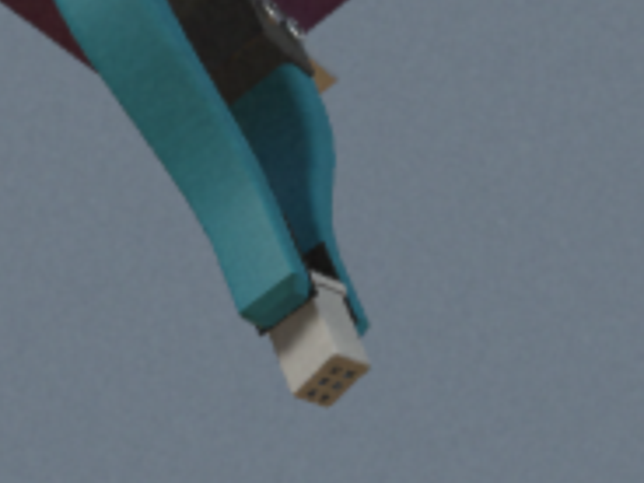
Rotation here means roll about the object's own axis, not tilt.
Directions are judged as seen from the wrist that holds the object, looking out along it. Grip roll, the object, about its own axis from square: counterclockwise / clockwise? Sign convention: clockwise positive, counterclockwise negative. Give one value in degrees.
12
